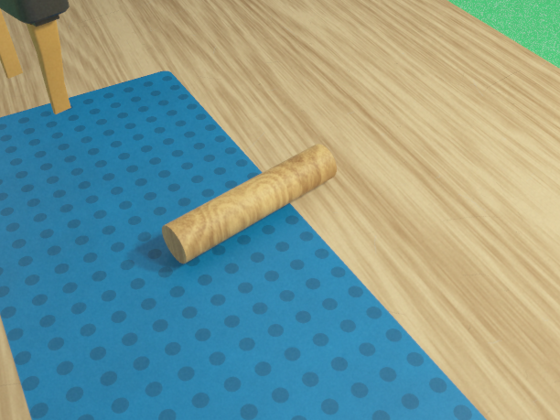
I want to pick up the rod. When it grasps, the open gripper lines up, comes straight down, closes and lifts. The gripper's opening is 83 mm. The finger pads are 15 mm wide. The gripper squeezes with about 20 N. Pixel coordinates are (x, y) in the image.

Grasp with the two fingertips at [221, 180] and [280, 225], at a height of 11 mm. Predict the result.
It's held firmly, and lifts cleanly.
